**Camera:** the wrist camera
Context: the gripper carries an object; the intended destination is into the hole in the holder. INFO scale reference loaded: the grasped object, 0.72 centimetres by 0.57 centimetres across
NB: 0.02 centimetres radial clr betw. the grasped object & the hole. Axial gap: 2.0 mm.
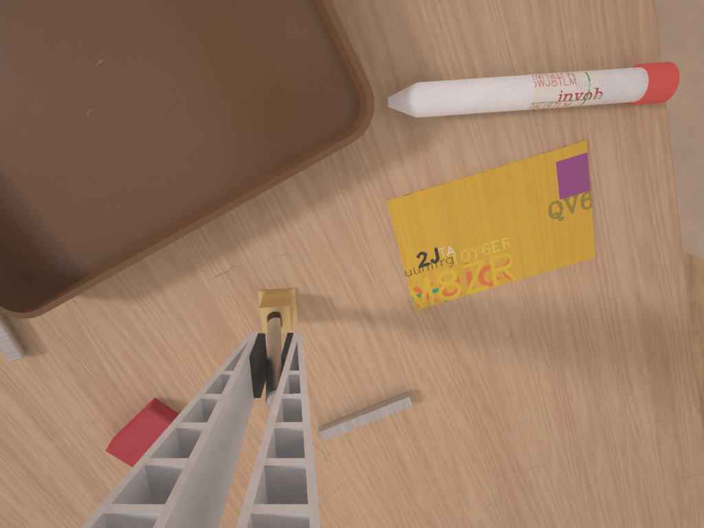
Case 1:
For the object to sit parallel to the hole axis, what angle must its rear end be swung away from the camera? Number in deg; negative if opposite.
2
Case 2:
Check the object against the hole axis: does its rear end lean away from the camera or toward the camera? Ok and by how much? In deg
Toward, 2°
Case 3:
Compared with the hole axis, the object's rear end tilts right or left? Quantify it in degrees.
Right, 5°
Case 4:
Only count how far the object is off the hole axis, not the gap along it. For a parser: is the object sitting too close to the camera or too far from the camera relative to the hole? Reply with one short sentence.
It is too far from the camera.
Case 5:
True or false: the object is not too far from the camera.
False
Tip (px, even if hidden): (275, 324)
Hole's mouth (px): (275, 320)
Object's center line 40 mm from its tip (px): (277, 383)
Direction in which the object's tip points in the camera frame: [-0.16, -0.33, 0.93]
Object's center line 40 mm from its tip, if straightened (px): (266, 384)
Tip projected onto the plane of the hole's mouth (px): (276, 322)
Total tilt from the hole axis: 5°
